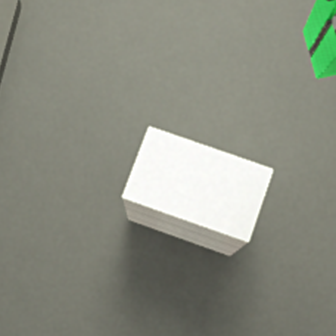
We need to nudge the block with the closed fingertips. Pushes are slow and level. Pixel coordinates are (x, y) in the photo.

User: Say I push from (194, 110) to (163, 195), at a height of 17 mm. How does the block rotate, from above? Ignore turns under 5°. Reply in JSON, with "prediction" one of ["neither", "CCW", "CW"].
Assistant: {"prediction": "CCW"}
